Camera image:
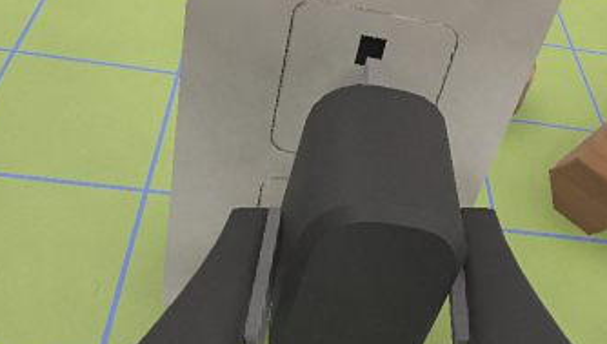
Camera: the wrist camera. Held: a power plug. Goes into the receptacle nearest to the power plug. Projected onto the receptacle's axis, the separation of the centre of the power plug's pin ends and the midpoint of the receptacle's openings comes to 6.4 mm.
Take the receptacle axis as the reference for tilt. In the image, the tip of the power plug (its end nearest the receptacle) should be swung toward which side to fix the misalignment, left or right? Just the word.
right
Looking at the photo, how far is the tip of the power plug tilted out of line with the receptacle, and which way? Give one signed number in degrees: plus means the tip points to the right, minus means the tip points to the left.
-3°
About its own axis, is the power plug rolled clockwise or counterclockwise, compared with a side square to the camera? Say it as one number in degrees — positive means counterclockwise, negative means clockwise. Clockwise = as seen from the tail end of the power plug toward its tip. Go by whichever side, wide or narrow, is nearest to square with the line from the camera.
-16
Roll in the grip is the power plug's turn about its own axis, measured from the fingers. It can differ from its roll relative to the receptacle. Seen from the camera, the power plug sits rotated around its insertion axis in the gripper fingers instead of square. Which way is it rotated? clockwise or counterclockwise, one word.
clockwise
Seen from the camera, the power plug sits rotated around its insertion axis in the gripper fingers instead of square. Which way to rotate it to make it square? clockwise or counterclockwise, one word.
counterclockwise
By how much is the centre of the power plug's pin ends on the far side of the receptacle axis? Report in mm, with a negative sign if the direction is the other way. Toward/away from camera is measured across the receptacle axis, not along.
0
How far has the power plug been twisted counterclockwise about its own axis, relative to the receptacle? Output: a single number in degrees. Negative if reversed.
-3
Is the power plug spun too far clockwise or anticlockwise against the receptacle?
clockwise
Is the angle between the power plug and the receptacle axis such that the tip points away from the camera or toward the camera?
away
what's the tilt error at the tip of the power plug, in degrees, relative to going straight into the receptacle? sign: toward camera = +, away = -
-2°
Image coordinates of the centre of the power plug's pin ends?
(358, 111)
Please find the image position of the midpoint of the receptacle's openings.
(359, 92)
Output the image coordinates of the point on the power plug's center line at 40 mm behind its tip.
(362, 268)
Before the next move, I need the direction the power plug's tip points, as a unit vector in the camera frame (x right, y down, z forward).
[-0.06, -0.56, 0.82]
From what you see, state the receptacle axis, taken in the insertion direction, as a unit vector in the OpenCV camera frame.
[0.00, -0.59, 0.81]
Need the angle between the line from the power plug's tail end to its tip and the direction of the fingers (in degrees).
5 deg
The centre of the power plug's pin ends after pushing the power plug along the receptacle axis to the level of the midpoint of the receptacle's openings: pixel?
(359, 92)
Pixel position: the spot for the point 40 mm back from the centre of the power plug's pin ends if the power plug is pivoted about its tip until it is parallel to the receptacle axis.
(348, 273)
